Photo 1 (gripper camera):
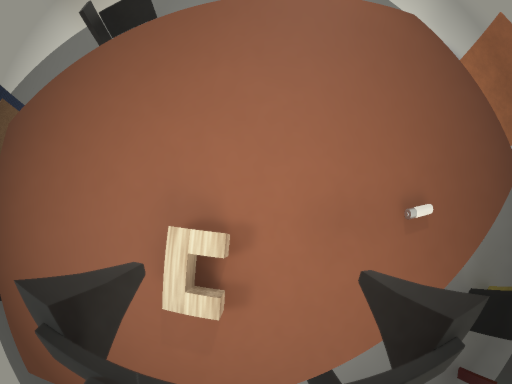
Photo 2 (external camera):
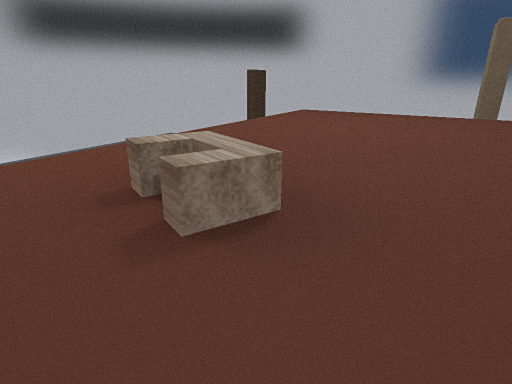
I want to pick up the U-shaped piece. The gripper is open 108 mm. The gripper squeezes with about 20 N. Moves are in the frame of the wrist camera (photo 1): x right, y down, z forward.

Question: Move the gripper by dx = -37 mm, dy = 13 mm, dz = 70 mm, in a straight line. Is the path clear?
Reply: Yes

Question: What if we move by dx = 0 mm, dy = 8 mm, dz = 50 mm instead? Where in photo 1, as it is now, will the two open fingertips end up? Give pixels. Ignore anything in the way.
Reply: (179, 255) and (326, 260)

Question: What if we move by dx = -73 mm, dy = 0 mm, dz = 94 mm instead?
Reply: (131, 229) and (233, 238)

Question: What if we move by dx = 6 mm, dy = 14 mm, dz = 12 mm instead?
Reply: (167, 285) and (355, 288)

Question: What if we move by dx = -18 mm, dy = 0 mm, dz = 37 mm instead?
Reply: (149, 247) and (309, 257)

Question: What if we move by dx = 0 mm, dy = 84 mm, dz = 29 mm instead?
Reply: (183, 351) and (322, 354)

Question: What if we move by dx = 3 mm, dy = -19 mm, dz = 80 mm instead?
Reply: (193, 214) and (319, 219)

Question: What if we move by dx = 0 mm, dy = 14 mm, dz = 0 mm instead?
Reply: (148, 293) and (355, 300)
